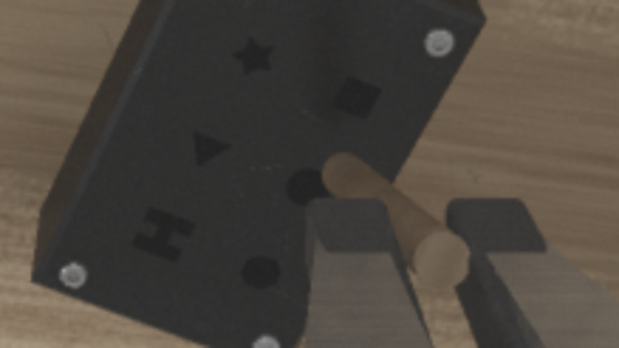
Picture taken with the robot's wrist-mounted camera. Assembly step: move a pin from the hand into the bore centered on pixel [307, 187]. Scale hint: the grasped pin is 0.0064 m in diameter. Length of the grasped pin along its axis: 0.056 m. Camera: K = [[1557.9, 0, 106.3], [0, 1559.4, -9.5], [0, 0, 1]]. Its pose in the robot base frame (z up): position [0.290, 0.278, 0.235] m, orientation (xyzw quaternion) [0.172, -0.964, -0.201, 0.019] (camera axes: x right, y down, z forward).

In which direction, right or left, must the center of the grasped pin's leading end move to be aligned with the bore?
left
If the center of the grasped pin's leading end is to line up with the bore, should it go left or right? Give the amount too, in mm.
left, 5.7 mm
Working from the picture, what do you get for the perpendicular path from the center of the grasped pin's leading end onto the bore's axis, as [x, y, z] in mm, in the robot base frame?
[1.0, 9.0, 0.0]
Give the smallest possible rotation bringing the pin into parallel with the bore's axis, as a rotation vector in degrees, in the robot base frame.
[-20, -3, 0]
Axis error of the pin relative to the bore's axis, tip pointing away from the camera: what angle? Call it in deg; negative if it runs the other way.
19
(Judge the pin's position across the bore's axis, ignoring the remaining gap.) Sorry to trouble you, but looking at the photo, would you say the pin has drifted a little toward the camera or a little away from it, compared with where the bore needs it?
toward
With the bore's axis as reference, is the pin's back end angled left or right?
right
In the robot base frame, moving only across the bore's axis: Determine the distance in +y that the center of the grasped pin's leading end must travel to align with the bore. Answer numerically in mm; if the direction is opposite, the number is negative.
9.0
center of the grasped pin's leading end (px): (343, 174)
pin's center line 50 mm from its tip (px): (428, 248)
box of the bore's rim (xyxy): [285, 168, 329, 206]
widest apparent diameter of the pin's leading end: 43 px
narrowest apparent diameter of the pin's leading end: 42 px
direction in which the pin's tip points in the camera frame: [-0.04, -0.05, 1.00]
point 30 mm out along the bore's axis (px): (326, 298)
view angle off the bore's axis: 31 degrees
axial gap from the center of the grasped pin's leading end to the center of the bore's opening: 9.9 mm
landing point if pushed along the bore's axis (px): (336, 141)
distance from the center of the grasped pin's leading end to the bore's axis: 9.1 mm
